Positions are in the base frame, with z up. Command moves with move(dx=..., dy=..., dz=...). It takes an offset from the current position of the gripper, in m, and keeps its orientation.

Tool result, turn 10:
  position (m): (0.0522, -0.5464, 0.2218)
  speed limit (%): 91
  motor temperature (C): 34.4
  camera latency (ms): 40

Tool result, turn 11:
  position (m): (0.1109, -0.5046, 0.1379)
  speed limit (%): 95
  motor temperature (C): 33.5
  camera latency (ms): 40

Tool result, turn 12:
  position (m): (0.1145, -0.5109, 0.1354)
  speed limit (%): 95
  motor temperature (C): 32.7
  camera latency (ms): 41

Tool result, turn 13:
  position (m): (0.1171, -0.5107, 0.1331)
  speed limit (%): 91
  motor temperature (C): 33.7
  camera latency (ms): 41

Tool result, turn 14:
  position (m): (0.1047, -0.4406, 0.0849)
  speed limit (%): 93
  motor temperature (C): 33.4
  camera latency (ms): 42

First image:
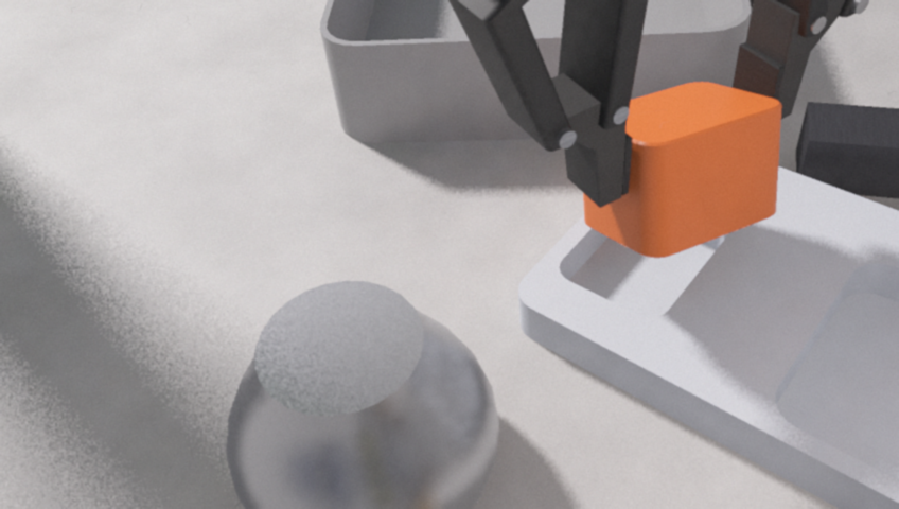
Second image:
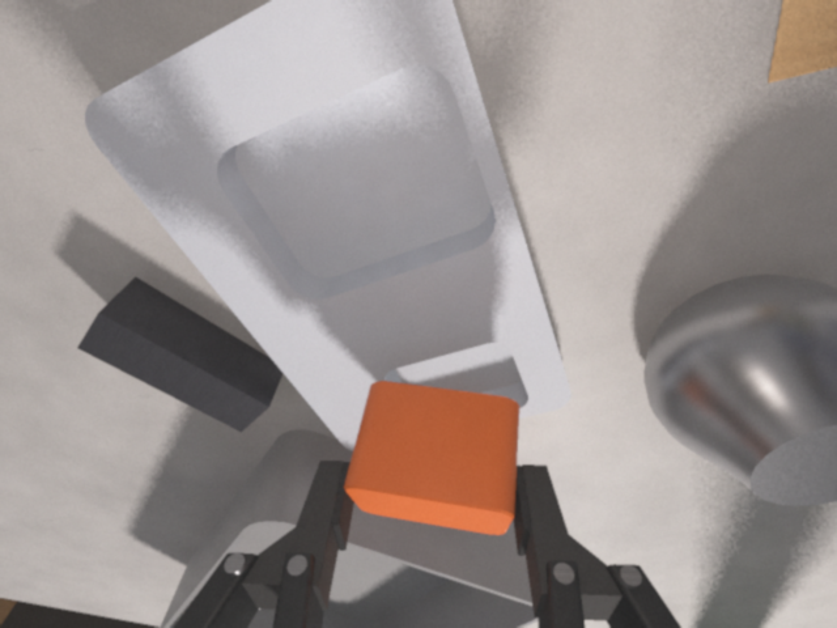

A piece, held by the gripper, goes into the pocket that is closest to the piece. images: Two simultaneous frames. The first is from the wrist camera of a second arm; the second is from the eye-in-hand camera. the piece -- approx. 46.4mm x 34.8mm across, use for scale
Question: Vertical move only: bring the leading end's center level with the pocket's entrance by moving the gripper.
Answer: move(dx=0.0000, dy=0.0000, dz=-0.0164)
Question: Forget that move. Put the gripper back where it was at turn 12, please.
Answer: move(dx=0.0098, dy=-0.0703, dz=0.0505)
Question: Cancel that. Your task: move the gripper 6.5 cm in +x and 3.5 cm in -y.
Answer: move(dx=0.0650, dy=-0.0350, dz=0.0000)
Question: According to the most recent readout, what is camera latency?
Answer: 42 ms
